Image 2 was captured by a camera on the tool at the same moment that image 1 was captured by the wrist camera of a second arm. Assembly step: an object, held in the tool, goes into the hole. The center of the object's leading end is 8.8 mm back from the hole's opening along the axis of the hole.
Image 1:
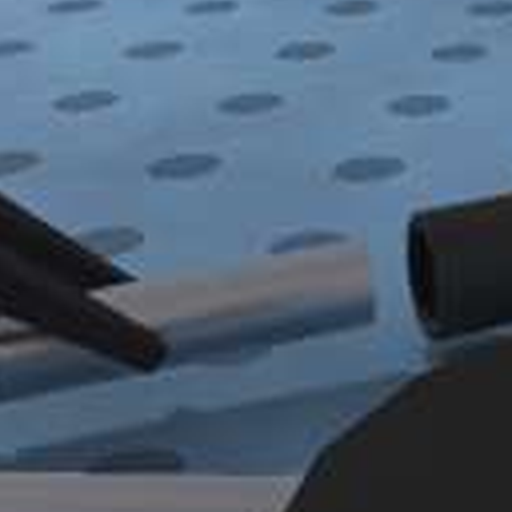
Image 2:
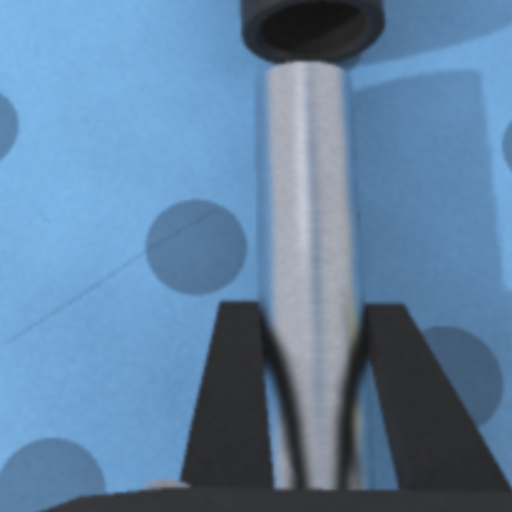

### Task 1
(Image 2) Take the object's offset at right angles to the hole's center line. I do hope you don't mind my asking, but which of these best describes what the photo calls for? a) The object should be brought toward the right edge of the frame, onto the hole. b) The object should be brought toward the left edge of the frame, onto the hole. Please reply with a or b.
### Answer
a
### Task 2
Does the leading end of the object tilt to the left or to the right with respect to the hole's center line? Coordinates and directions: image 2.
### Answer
Right
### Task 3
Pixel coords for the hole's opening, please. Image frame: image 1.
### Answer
(422, 276)
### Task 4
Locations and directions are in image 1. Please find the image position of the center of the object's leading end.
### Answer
(366, 281)
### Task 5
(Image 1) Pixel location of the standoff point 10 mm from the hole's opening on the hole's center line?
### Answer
(363, 289)
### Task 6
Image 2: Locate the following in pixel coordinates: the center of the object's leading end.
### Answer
(302, 85)
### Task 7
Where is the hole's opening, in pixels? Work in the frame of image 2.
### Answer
(313, 32)
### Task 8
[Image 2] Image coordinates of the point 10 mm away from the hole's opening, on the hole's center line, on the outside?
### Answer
(319, 92)
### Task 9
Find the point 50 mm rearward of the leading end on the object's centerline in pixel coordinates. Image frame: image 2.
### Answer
(315, 440)
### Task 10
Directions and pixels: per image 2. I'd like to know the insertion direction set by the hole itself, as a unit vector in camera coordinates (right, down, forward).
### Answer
[-0.03, -0.91, 0.42]
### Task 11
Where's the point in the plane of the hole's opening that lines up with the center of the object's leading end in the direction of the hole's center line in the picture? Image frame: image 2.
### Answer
(298, 33)
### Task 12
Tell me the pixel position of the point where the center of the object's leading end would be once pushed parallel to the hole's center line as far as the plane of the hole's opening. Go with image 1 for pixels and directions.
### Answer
(418, 270)
